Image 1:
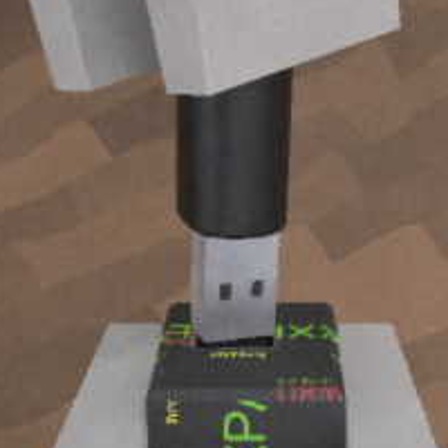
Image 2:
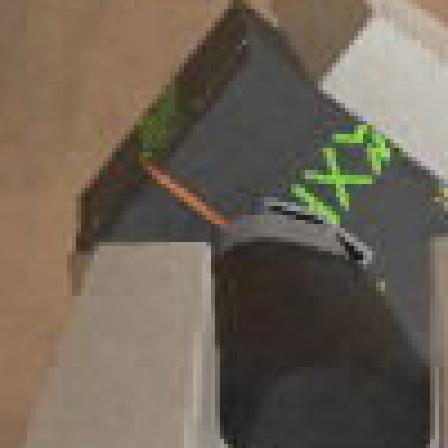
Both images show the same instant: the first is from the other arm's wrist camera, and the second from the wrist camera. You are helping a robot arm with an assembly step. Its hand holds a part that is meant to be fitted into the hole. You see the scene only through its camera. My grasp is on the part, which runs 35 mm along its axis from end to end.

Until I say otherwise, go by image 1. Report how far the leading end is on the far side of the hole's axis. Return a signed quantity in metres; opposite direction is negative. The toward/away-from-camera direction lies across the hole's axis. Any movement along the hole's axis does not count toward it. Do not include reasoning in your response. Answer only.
0.001

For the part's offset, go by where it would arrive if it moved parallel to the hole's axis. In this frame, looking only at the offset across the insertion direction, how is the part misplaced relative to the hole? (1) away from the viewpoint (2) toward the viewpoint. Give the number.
1

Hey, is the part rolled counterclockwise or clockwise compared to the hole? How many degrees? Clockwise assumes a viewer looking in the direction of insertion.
22 deg counterclockwise

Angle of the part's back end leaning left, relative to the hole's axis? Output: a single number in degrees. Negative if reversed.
-2

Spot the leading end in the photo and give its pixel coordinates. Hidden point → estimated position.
(228, 328)

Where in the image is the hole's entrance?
(235, 335)

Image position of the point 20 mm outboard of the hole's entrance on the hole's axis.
(232, 149)

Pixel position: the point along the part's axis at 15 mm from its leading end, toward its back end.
(231, 193)

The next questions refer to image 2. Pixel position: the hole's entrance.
(287, 268)

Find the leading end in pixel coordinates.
(266, 267)

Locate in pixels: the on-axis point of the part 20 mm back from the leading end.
(305, 356)

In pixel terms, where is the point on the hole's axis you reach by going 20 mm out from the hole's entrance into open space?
(311, 358)

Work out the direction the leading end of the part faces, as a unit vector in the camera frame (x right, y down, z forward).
[-0.19, -0.34, 0.92]

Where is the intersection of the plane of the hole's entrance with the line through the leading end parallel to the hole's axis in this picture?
(266, 265)

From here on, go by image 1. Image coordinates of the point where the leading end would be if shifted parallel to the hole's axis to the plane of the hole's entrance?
(228, 331)
